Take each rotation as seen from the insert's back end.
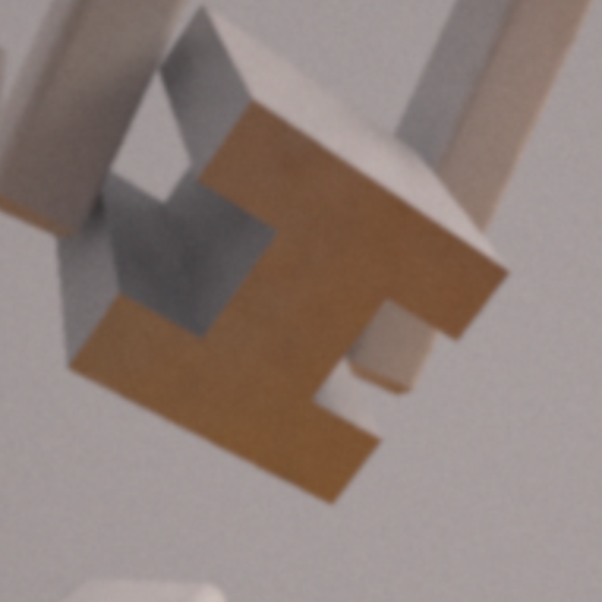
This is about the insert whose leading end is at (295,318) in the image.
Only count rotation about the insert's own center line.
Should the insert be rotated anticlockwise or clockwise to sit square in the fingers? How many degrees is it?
Clockwise, 5°

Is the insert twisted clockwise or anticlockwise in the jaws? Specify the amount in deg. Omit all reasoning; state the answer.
Anticlockwise, 5°
